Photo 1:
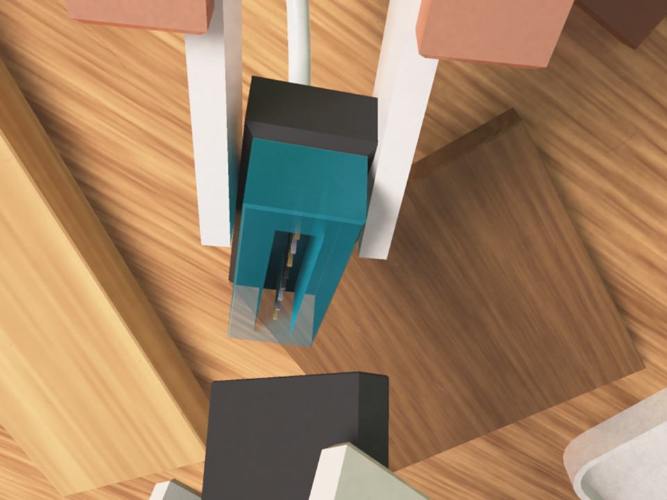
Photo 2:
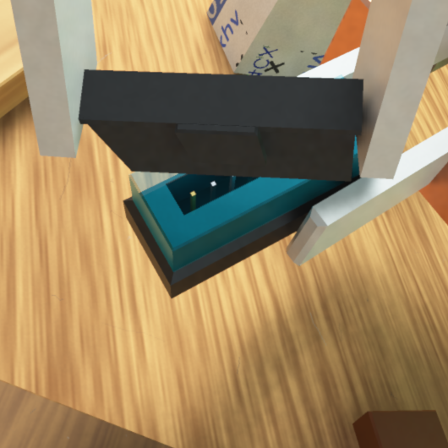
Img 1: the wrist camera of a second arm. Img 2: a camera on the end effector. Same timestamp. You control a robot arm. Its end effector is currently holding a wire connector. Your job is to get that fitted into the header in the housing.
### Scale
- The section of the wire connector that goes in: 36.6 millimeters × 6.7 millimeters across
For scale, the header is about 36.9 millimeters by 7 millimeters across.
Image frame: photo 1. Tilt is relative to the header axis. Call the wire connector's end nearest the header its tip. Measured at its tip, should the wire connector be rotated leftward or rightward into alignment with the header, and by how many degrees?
Rightward, 2°
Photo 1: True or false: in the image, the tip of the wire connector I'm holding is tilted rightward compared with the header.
False
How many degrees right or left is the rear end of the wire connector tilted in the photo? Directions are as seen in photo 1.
2° right.
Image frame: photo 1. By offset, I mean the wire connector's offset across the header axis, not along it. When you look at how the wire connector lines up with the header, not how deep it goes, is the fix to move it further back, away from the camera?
No
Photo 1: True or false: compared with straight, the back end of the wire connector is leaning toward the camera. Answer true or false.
false
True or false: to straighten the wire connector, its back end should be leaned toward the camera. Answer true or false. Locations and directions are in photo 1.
true
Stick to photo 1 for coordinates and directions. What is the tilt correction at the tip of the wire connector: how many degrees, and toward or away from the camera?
14° away from the camera
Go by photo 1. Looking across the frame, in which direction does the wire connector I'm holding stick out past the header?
To the right.
